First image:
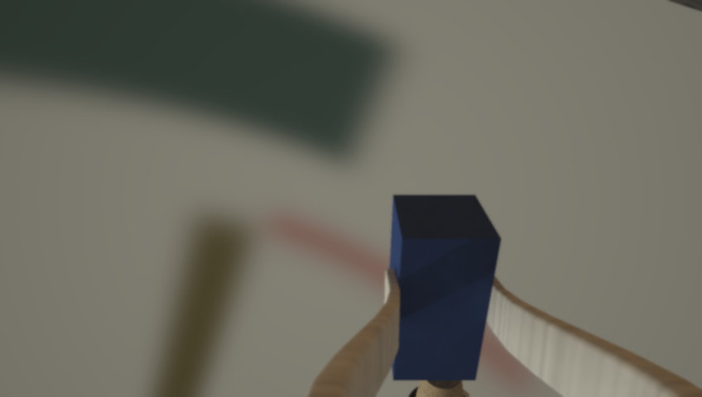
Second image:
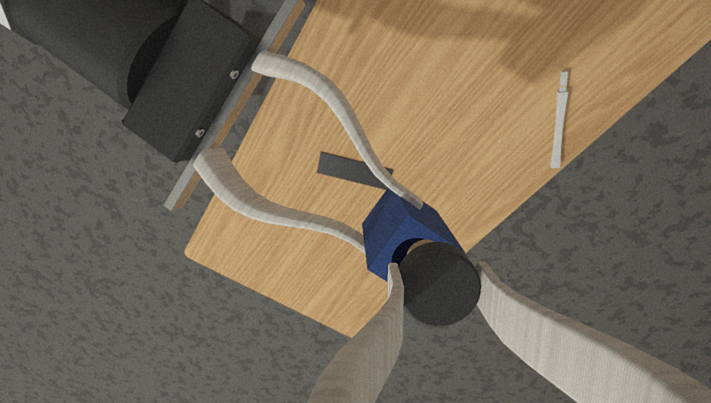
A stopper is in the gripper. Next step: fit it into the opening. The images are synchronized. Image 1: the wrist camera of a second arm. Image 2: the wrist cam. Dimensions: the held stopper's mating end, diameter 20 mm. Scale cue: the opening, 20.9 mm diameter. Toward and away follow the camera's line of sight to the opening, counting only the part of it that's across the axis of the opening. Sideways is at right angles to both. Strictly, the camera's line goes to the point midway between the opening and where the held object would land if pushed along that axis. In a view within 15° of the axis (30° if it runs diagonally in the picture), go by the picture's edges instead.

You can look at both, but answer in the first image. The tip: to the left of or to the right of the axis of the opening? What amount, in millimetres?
7 mm right
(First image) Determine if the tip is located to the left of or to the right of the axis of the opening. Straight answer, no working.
Right
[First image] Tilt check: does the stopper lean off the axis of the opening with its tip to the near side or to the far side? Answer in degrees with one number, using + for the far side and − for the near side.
1
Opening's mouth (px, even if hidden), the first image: (428, 349)
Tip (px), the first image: (442, 373)
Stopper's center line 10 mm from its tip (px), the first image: (440, 391)
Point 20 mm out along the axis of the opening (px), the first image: (424, 384)
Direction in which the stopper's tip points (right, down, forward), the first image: [-0.02, -0.91, -0.42]
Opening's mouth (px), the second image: (415, 260)
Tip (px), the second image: (425, 257)
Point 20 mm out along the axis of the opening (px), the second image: (423, 281)
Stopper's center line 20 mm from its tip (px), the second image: (434, 277)
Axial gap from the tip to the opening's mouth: 11 mm
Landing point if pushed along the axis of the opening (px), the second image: (420, 246)
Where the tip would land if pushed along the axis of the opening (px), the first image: (444, 353)
